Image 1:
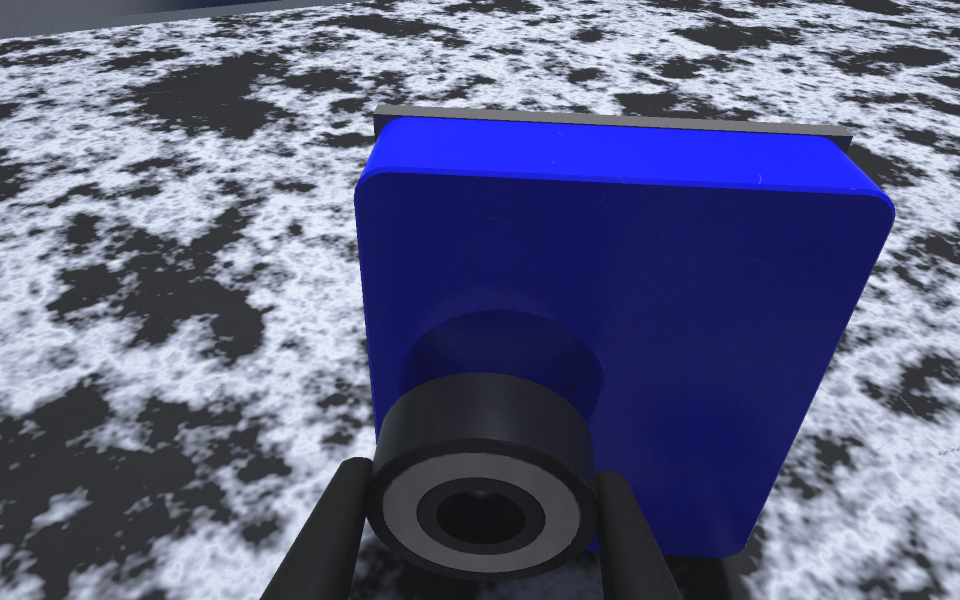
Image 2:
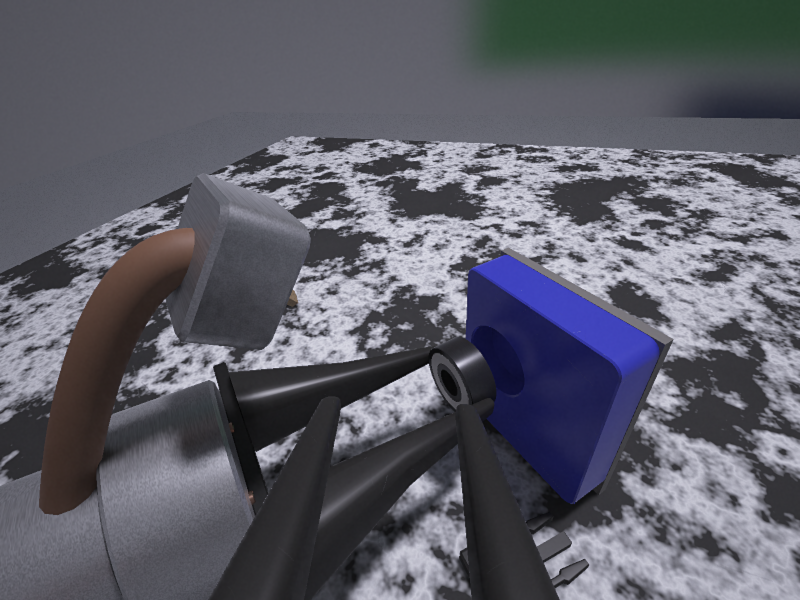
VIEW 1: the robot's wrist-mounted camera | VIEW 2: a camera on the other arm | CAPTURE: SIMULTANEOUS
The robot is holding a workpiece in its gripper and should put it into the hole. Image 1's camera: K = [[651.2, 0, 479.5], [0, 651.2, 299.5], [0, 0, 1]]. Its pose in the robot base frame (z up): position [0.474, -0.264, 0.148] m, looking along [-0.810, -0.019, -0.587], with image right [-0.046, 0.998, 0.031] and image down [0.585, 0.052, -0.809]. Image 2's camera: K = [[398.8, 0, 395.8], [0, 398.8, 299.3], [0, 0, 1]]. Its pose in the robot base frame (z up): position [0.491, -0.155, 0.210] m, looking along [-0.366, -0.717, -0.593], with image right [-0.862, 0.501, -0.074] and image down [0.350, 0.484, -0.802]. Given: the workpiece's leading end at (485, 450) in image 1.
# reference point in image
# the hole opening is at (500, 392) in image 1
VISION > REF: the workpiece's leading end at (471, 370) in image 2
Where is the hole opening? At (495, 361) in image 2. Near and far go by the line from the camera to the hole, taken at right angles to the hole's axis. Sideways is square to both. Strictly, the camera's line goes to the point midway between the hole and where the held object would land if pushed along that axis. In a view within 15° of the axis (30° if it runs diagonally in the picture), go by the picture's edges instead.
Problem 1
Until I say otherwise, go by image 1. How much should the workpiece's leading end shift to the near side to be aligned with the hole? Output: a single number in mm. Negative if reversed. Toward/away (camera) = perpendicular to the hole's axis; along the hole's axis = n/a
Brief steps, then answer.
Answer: Image 1: leading end at (485, 450), hole at (500, 392)
Image 2: leading end at (471, 370), hole at (495, 361)
Let g be the gap along the axis, d the offset away from image 1's camera, and s the offset to the right in image 1
s ≈ -2.4 mm
In image 1 it looks 10.3 mm out along the axis: 0.69 g + 0.72 d + 0.01 s = 10.3
In image 2 it looks -1.3 mm across the axis (down is positive): 0.59 d + 0.81 s = -1.3
Solving: g = 13.8 mm, d = 1.1 mm
Final answer: 1.1

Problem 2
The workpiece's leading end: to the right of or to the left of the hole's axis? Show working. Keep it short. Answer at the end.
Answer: Leading end at (485, 450), hole at (500, 392)
Gap along the axis ≈ 13.7 mm
Pushed straight in, it lands at (488, 395)
Its miss has a component of 12.6 px left
Scale that way ≈ 5.17 px/mm
Offset = 12.6 / 5.17 = 2.4 mm
Final answer: Left

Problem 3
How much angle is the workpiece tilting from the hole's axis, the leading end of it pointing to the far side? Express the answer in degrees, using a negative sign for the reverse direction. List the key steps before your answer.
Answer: If it were straight, the workpiece would be seen about 49° from end-on
It's seen about 50° from end-on
Its back end leans 50 - 49 = 1° to the far side, so its leading end points to the near side
Final answer: -1
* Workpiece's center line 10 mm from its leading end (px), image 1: (482, 497)
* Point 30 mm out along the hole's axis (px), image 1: (497, 527)
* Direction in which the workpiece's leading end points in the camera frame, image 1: [0.06, -0.60, 0.80]
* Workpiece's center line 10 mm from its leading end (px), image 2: (455, 379)
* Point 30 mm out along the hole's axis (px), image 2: (448, 386)
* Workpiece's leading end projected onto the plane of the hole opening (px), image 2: (492, 360)

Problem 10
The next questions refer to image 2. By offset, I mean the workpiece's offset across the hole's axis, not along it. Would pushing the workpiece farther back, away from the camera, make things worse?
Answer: Yes

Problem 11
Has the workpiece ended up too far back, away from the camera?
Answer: Yes
